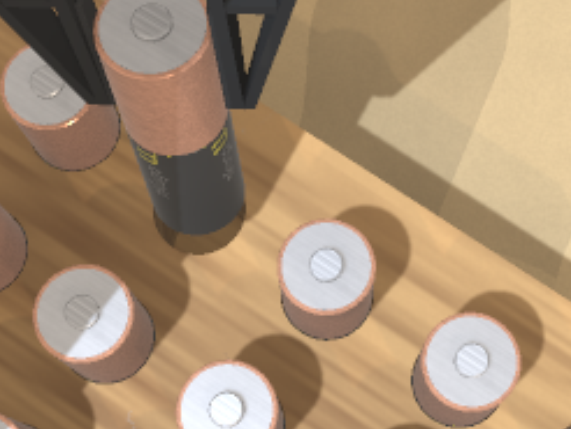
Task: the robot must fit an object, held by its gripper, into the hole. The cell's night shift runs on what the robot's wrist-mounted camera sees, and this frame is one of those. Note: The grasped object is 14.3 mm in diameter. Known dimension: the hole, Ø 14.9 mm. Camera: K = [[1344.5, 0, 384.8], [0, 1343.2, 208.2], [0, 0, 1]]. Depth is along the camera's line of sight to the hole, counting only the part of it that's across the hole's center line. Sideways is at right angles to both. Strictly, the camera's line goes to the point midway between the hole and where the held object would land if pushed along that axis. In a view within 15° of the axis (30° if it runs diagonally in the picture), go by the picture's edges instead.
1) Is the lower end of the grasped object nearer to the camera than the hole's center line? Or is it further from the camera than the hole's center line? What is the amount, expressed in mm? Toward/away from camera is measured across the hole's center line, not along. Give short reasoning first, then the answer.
Tip at (198, 193), hole at (199, 209)
Gap along the axis ≈ 10.3 mm
Pushed straight in, it lands at (205, 209)
Its miss has a component of 2.1 px nearer to the camera
Scale that way ≈ 5.98 px/mm
Offset = 2.1 / 5.98 = 0.4 mm
Final answer: 0.4 mm nearer

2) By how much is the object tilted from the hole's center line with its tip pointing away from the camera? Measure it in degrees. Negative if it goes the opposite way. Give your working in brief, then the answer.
If it were straight, the object would be seen about 16° from end-on
It's seen about 24° from end-on
Its tail end leans 24 - 16 = 8° further from the camera, so its tip points nearer to the camera
Final answer: -8

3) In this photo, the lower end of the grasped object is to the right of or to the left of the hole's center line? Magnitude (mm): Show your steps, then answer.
Tip at (198, 193), hole at (199, 209)
Gap along the axis ≈ 10.3 mm
Pushed straight in, it lands at (205, 209)
Its miss has a component of 5.1 px to the right
Scale that way ≈ 6.26 px/mm
Offset = 5.1 / 6.26 = 0.8 mm
Final answer: 0.8 mm right

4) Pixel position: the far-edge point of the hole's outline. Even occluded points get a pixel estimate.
(183, 168)

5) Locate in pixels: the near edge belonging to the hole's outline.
(215, 251)

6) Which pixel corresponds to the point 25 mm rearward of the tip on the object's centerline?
(178, 119)

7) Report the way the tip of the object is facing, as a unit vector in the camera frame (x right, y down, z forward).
[-0.02, 0.39, 0.92]

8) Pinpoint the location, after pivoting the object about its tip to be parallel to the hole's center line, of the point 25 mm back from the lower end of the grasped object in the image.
(180, 144)
